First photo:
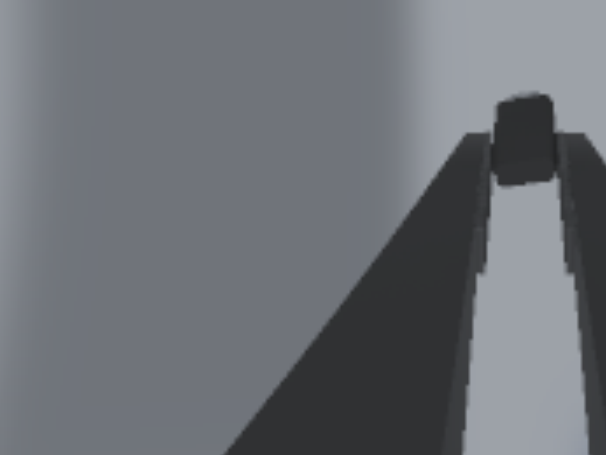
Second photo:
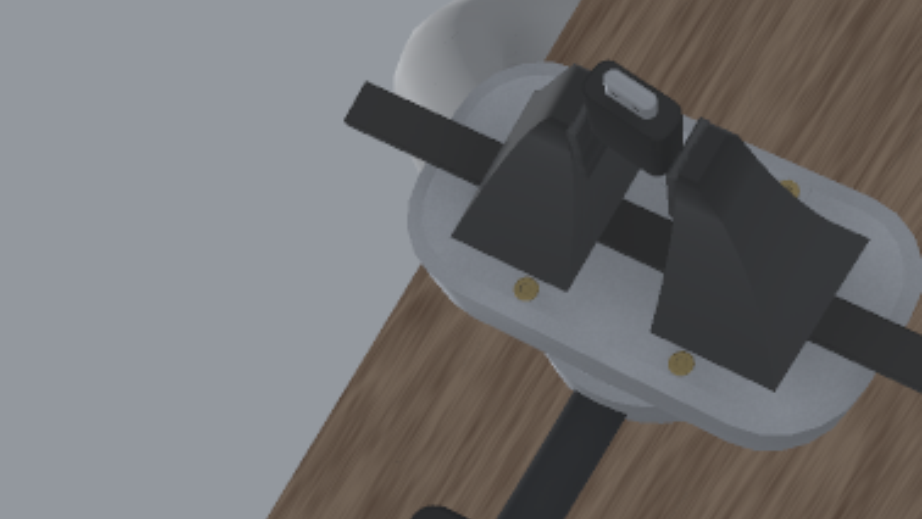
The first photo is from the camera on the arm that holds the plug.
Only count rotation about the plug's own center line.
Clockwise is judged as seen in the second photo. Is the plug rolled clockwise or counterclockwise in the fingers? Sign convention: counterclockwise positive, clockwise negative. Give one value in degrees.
-9

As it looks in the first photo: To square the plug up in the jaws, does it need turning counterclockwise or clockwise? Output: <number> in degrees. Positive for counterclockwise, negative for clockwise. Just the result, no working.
-9

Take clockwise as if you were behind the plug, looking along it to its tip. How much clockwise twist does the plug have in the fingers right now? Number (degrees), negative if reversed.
-9

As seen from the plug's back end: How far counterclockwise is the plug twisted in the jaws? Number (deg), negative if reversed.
9
